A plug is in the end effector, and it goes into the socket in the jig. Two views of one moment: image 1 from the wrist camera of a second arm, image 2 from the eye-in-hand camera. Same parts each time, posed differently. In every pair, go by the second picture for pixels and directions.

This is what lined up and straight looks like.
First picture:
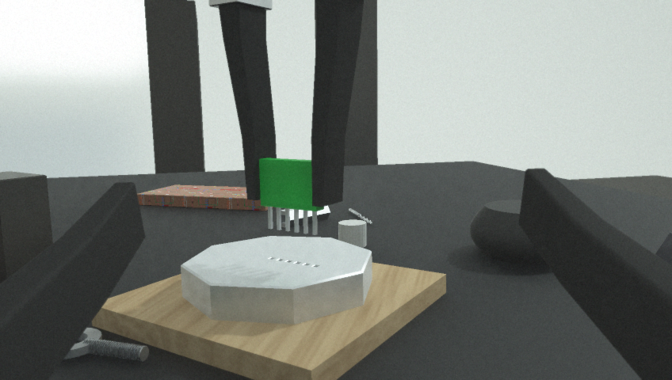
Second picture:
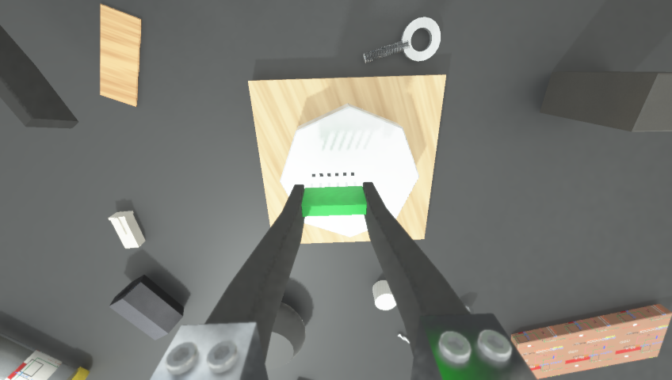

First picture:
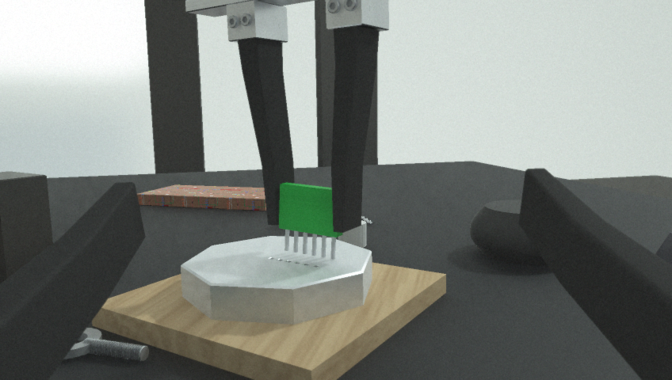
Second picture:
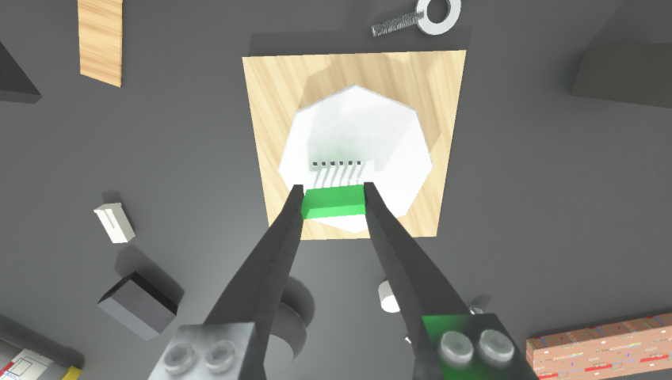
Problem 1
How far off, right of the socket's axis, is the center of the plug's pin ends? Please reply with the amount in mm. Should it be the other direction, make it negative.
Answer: -1
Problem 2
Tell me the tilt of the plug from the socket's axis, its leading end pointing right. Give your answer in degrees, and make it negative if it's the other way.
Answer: 3
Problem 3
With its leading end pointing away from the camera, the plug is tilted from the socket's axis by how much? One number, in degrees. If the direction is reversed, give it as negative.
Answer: -2
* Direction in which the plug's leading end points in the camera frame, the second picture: [0.04, -0.45, 0.89]

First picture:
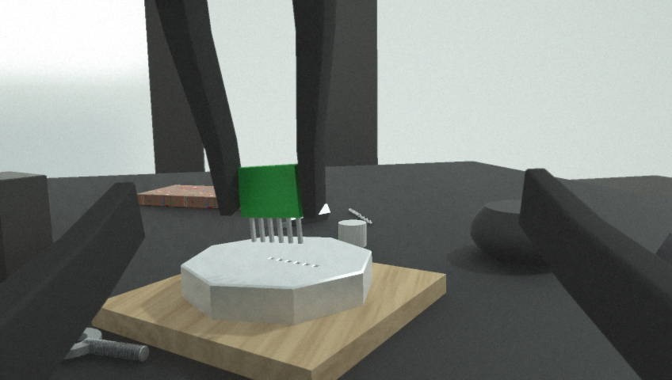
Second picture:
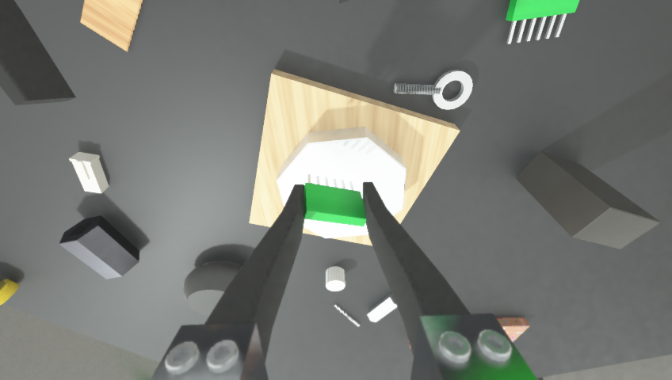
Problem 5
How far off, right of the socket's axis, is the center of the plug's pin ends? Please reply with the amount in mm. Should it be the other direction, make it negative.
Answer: 0
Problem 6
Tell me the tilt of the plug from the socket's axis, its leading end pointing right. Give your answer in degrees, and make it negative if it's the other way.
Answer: -5
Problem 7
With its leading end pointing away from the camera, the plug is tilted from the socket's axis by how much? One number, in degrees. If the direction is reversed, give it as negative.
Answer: -1
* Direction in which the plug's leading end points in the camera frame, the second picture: [-0.12, -0.64, 0.76]

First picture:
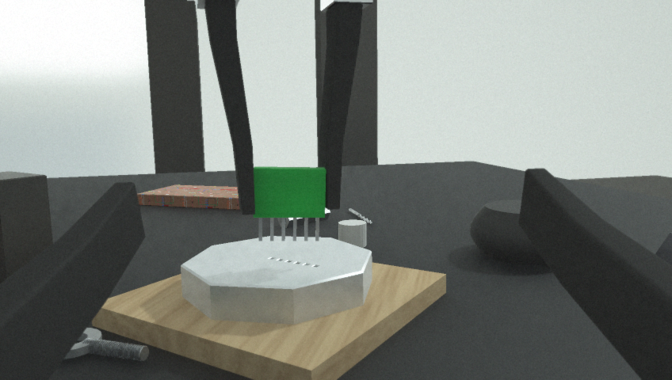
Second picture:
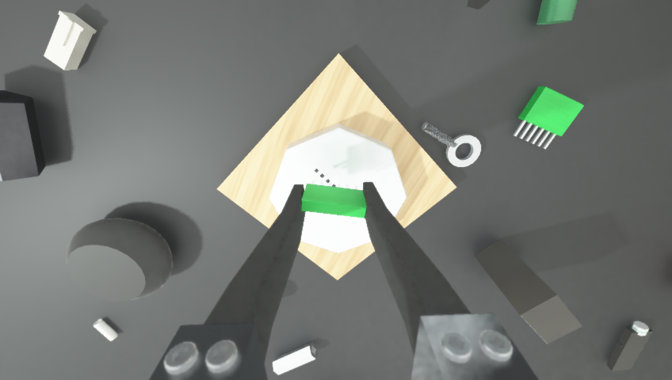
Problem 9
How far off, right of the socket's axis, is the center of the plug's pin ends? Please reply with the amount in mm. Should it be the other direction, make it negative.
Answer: 2
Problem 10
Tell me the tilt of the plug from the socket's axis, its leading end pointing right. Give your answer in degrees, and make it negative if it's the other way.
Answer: 2
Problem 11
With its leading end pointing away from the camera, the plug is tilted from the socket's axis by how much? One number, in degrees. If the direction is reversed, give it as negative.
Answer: 2
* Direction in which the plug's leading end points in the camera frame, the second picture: [0.01, -0.39, 0.92]

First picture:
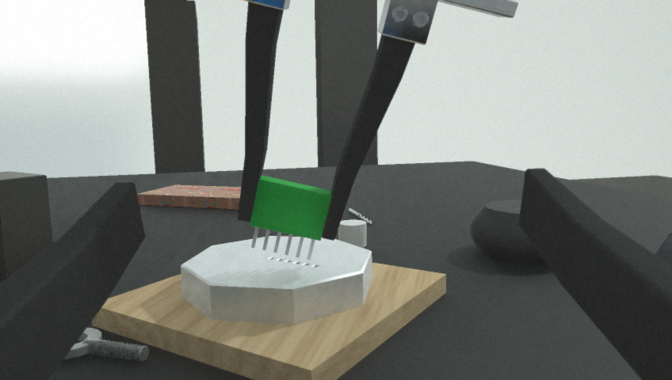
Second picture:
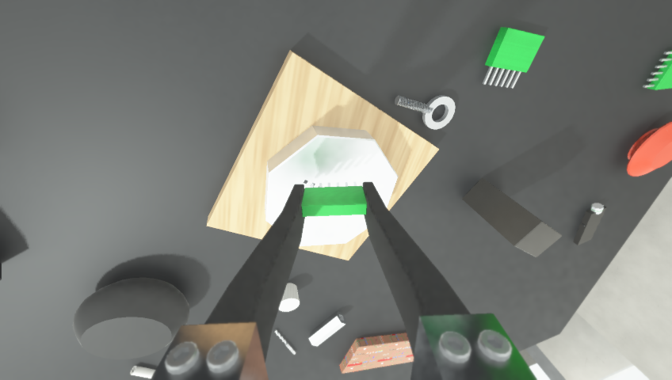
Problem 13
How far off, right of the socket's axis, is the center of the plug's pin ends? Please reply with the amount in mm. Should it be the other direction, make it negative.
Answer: 7
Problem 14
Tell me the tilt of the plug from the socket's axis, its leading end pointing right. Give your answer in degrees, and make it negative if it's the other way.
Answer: 10
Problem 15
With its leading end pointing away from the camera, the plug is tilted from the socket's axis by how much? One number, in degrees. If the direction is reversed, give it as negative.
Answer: 15
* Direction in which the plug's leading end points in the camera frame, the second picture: [-0.02, -0.42, 0.91]
